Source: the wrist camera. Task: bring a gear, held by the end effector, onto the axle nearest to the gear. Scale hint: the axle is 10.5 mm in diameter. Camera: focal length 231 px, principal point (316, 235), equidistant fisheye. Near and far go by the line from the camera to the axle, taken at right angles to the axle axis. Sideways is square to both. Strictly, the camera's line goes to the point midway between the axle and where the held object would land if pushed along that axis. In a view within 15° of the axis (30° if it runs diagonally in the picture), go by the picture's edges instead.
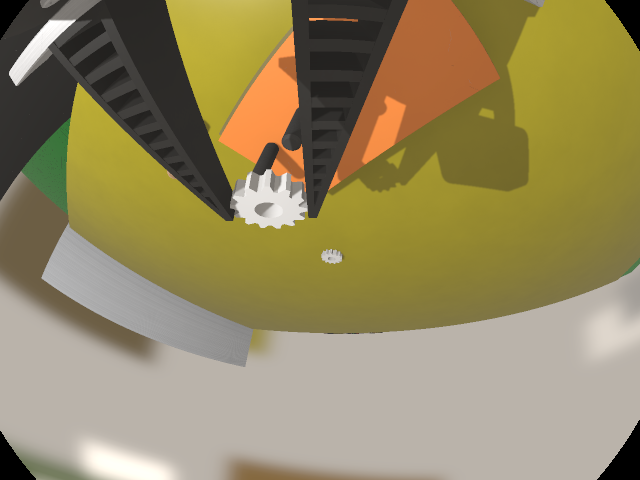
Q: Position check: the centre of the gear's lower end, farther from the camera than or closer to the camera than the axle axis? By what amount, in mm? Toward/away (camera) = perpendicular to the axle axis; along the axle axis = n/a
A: 0.8 mm closer
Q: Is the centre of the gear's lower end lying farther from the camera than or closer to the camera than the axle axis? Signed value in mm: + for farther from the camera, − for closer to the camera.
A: -0.8
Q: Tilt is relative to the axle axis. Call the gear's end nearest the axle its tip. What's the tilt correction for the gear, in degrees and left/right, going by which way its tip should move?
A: 11° right
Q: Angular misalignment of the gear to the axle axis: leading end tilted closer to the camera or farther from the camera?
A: closer
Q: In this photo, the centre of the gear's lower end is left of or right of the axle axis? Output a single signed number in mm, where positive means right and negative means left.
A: -0.4
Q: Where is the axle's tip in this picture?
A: (290, 144)
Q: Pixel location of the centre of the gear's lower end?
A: (270, 194)
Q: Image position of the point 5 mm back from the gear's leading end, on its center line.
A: (269, 205)
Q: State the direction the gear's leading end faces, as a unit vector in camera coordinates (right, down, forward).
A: [-0.02, -0.90, 0.43]
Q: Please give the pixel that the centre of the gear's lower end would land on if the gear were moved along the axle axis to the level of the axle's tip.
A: (290, 142)
